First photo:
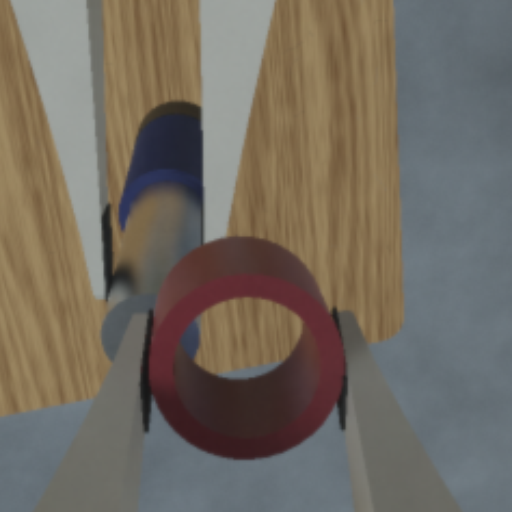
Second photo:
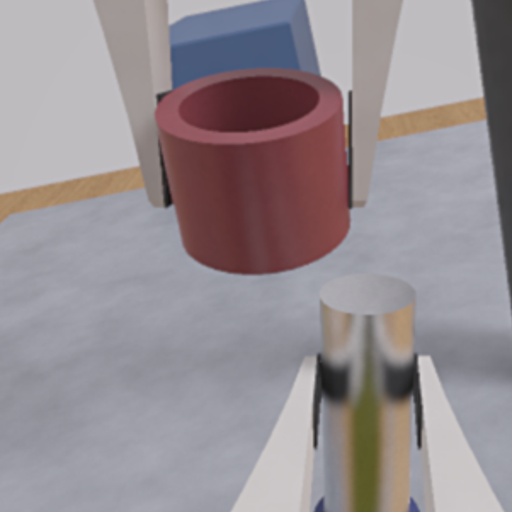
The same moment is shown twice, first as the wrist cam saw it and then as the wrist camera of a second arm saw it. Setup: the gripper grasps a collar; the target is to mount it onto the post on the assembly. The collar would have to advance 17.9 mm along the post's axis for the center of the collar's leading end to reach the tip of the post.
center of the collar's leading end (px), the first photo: (239, 318)
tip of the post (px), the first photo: (150, 337)
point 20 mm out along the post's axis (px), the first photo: (140, 406)
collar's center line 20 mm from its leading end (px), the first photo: (247, 367)
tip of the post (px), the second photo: (367, 293)
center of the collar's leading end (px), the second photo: (266, 227)
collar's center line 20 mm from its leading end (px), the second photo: (250, 105)
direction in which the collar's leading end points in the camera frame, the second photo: [0.04, 0.82, 0.58]
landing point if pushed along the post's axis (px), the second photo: (272, 330)
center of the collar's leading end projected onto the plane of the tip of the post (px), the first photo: (239, 263)
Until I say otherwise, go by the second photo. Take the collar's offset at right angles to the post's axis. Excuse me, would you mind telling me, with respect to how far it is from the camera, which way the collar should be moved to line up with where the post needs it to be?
Farther from the camera
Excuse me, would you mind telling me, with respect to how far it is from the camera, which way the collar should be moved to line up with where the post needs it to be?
Farther from the camera
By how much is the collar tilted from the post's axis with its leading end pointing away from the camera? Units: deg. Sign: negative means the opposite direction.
+12
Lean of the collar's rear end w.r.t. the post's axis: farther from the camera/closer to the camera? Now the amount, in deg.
closer, 12°
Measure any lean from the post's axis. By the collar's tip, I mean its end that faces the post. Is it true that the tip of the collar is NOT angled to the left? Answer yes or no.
yes
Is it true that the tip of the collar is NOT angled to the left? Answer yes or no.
yes
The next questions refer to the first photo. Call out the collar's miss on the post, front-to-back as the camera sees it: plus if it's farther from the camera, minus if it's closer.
-16 mm
